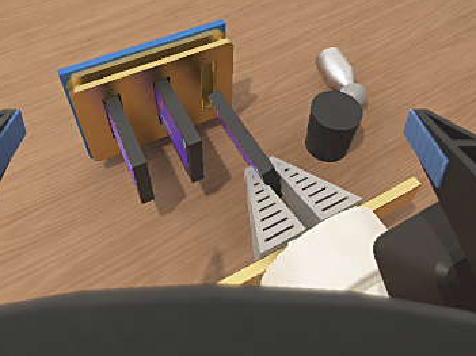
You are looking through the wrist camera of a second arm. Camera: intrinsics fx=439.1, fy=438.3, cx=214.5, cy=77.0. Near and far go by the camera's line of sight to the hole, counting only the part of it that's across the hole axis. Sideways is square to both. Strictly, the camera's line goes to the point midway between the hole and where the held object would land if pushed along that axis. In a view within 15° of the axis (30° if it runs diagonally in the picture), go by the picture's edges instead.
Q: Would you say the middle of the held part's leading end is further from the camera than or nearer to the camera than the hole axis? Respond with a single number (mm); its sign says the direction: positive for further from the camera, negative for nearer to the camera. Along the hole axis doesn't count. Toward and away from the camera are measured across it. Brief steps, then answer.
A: Leading end at (220, 109), hole at (208, 85)
Gap along the axis ≈ 18.5 mm
Pushed straight in, it lands at (208, 89)
Its miss has a component of 2.7 px further from the camera
Scale that way ≈ 0.97 px/mm
Offset = 2.7 / 0.97 = 2.8 mm
So: 2.8

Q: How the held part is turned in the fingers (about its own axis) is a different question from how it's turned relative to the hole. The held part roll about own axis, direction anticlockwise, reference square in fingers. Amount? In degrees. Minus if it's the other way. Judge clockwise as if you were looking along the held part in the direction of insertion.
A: 16

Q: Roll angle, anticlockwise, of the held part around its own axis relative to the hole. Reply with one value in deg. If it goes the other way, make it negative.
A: 16
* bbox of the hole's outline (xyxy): [201, 61, 215, 108]
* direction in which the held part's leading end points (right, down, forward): [-0.46, -0.63, 0.63]
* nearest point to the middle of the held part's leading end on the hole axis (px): (221, 105)
